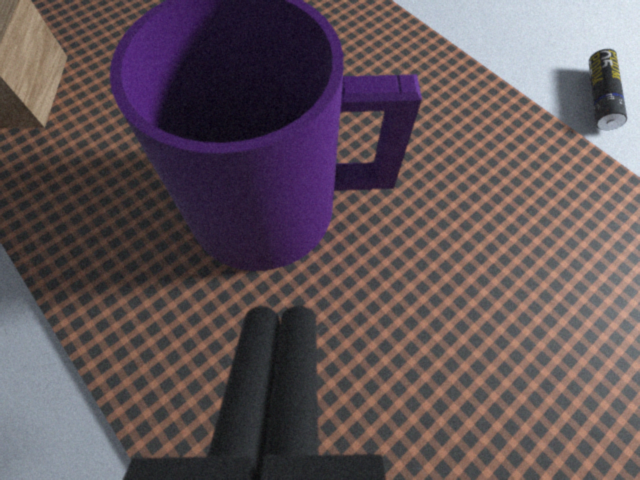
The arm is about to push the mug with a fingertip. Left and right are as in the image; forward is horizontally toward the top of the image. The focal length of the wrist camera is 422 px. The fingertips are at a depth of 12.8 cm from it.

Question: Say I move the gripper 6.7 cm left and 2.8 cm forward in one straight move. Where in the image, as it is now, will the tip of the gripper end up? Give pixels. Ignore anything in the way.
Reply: (79, 242)

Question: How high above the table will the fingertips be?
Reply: 6.0 cm

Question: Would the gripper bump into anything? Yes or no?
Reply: No

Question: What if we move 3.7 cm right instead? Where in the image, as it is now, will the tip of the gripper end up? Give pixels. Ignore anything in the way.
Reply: (402, 327)

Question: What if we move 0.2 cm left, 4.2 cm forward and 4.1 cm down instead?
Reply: (286, 253)

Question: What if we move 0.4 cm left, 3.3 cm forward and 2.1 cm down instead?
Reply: (278, 255)
